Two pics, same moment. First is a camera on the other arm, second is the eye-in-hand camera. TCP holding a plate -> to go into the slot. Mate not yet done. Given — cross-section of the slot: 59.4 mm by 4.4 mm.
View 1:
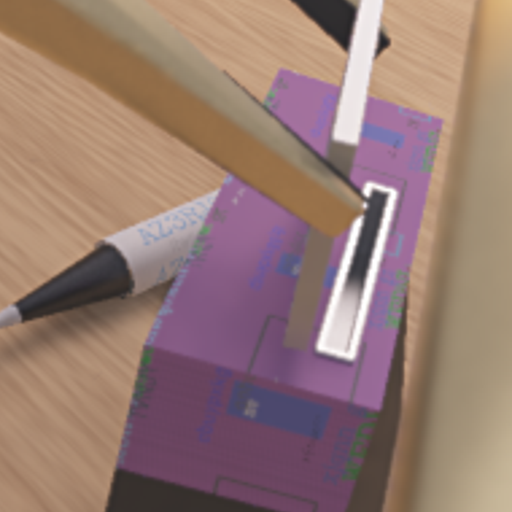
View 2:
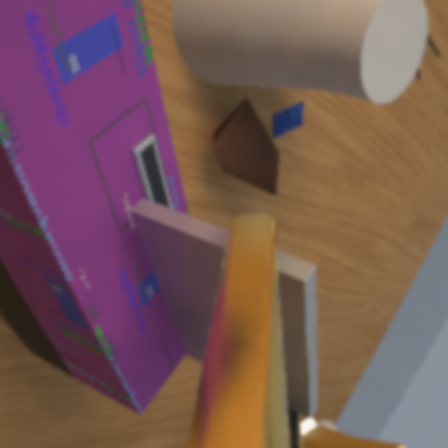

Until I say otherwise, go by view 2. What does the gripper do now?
Swing the plate's back end 3° toward the top of the picture, pivoting on its leading end. Roll it 4° clockwise, as seen from its back end. Move the plate 10.8 mm toward the top of the picture. Then push it straight in.
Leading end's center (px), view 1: (314, 252)
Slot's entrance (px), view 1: (360, 262)
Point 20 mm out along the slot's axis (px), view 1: (388, 173)
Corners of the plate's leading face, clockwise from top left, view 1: (320, 169), (340, 174), (306, 352), (282, 347)
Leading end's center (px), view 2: (167, 289)
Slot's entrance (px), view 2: (173, 245)
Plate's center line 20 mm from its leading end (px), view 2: (233, 320)
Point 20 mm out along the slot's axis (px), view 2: (240, 269)
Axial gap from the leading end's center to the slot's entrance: 3.0 mm
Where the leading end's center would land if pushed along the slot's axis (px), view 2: (158, 285)
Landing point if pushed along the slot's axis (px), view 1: (310, 265)
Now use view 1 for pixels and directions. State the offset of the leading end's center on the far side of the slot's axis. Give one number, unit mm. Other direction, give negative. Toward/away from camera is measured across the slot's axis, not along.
-6.2
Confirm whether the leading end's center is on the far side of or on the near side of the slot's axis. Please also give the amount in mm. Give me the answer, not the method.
6.2 mm to the near side
